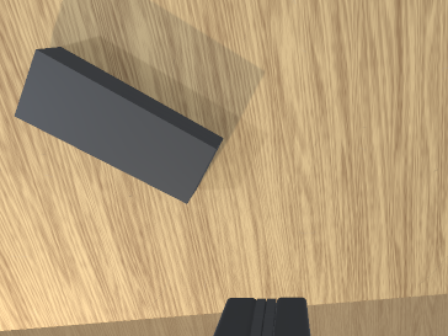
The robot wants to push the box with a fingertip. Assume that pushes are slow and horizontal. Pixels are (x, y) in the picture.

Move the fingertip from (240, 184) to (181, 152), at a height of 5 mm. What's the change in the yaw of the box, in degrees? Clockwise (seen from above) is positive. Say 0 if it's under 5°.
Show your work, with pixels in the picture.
In the picture, it goes mostly left.
The center of mass is at (126, 127). Projected to the push's height, it's at (130, 125).
The push's line passes through the center of mass.
Pushing left, through the center of mass, slides it with almost no turn.
Answer: 0
